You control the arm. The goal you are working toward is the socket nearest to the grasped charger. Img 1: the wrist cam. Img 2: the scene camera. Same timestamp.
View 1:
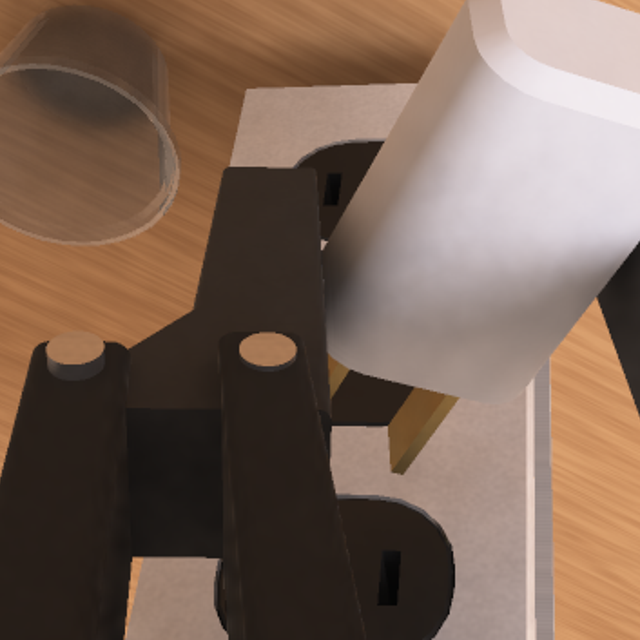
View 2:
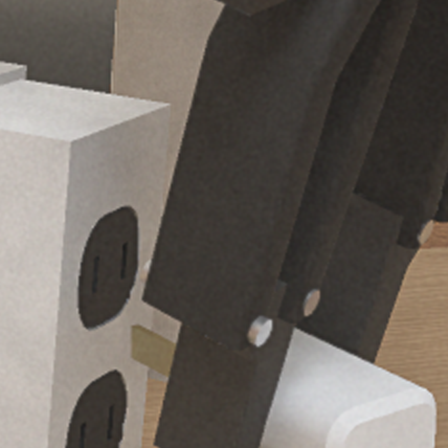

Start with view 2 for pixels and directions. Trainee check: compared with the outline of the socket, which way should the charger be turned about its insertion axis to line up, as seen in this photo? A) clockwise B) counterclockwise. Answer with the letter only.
A
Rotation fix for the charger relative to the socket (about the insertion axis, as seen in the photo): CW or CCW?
CW
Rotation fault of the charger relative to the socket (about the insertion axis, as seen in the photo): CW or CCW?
CCW
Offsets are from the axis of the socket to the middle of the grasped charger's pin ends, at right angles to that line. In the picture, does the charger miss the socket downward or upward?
It misses downward in the picture.
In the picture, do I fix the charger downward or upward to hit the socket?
Fix it upward in the picture.
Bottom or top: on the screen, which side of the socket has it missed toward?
bottom
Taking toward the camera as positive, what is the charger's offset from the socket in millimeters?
-1.5 mm
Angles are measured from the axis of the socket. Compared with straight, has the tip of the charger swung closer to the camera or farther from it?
farther
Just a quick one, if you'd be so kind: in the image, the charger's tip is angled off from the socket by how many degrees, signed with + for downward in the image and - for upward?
-10°
